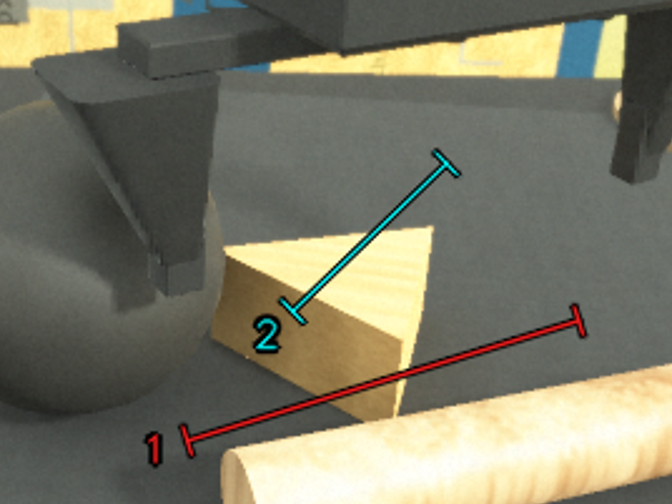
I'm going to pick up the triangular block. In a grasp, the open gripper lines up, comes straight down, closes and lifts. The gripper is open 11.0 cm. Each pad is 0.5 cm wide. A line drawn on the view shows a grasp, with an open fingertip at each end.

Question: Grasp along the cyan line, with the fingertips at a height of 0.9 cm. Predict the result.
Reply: A finger hits the triangular block on the way in.
